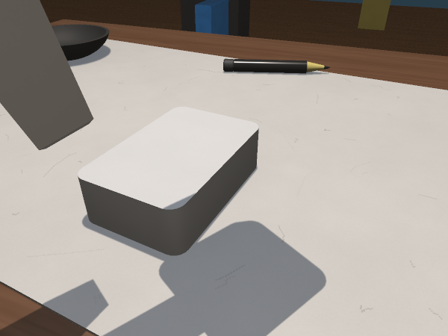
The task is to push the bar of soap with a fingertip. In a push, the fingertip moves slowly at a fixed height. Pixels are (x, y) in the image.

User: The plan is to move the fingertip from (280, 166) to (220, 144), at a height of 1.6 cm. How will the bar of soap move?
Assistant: It slides, and turns counterclockwise by about 25° (seen from above).

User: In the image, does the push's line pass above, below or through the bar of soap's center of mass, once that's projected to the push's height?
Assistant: Above it

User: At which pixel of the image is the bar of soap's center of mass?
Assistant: (179, 168)
